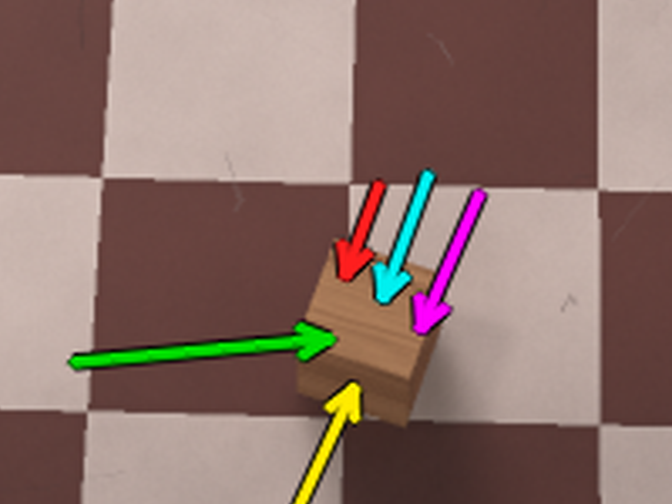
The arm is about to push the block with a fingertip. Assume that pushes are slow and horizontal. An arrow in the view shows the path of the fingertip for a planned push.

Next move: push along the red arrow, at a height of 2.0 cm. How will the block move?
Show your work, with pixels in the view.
The push goes from (379, 185) to (345, 274).
In the view, it goes mostly down.
The center of mass is at (371, 334). Projected to the push's height, it's at (371, 322).
The push's line passes left of the center of mass.
Pushing down, left of the center of mass, turns it counterclockwise.
Answer: It slides, and turns counterclockwise by about 30° (seen from above).
